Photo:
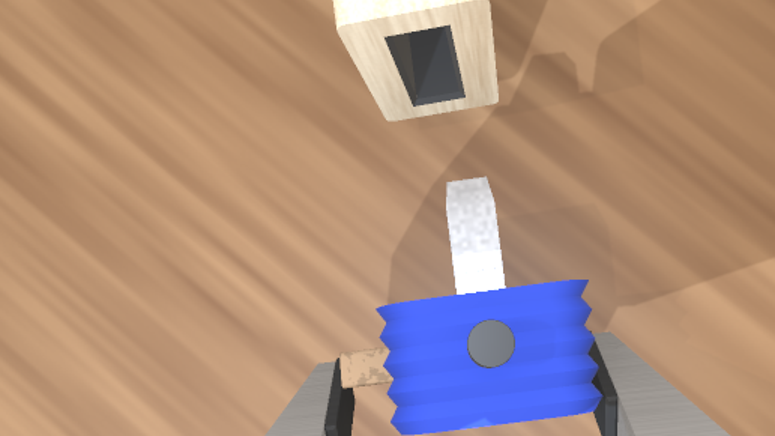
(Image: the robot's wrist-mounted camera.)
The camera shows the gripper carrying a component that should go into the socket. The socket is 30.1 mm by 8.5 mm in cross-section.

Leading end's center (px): (466, 196)
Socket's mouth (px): (429, 70)
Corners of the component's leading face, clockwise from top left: (446, 182), (486, 176), (483, 208), (449, 213)
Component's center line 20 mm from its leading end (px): (480, 305)
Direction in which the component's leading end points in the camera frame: [-0.13, -0.99, -0.03]
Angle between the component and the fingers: 59 deg
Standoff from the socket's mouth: 21.3 mm
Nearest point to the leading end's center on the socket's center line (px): (444, 192)
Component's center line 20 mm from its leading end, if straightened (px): (480, 305)
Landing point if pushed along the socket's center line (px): (451, 79)
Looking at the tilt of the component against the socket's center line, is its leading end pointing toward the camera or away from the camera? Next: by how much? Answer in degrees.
0 deg
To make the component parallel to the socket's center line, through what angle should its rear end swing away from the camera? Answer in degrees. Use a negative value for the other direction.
0
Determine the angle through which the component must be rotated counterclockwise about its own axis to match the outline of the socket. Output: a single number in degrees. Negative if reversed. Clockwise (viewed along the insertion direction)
+4
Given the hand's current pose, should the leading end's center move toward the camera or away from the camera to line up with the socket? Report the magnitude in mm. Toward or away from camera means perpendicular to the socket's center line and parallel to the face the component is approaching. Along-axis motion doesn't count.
5.6 mm toward
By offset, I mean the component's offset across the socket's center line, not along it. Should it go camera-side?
Yes.
